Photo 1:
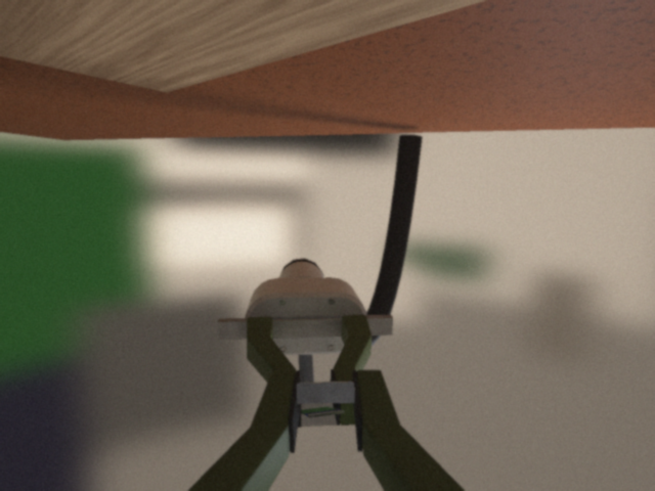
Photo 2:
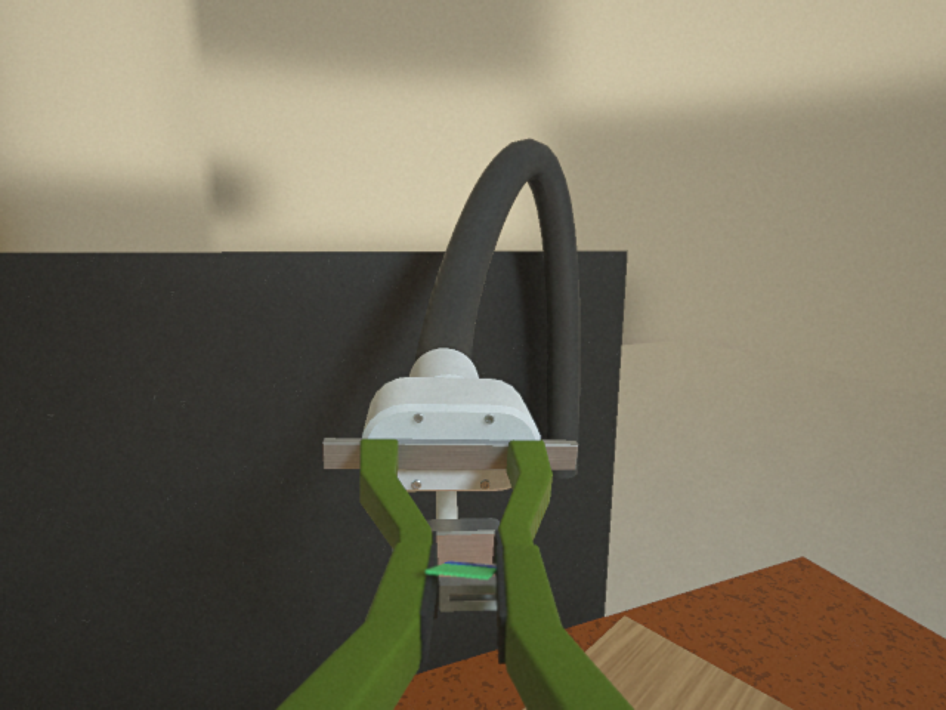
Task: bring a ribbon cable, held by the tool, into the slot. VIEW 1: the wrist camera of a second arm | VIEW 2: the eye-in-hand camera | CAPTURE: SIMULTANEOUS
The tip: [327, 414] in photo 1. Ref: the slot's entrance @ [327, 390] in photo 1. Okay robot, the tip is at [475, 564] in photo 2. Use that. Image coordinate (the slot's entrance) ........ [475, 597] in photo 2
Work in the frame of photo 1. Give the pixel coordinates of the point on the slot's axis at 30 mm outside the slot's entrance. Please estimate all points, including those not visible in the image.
[328, 388]
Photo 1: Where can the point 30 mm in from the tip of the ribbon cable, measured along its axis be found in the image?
[313, 409]
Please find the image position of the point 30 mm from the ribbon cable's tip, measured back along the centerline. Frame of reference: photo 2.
[458, 573]
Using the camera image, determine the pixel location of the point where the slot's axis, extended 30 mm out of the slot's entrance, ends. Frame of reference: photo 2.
[489, 616]
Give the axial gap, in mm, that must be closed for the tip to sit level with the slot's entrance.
1.9 mm
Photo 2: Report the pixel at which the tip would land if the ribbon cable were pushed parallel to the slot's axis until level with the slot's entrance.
[474, 563]
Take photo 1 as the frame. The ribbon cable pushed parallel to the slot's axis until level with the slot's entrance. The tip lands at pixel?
[327, 414]
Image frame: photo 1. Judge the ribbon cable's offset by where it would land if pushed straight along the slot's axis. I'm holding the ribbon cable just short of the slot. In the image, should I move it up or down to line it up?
up
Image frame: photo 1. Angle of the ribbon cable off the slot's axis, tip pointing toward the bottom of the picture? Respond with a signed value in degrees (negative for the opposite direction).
-1
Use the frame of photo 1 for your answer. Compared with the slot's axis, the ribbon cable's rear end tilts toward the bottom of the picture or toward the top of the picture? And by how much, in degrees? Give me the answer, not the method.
Down, 1°
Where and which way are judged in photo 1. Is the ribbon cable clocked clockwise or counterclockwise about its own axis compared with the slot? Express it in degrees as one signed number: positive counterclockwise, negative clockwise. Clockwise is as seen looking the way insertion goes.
-5
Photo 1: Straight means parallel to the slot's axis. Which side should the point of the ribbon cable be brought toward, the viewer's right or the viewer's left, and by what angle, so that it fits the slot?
The viewer's left, 14°
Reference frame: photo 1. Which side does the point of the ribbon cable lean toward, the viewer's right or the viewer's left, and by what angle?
The viewer's right, 14°
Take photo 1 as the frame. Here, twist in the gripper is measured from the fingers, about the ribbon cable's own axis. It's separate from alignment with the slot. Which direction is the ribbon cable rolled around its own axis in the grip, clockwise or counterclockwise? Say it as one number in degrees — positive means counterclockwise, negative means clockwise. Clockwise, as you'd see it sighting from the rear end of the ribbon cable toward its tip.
-4
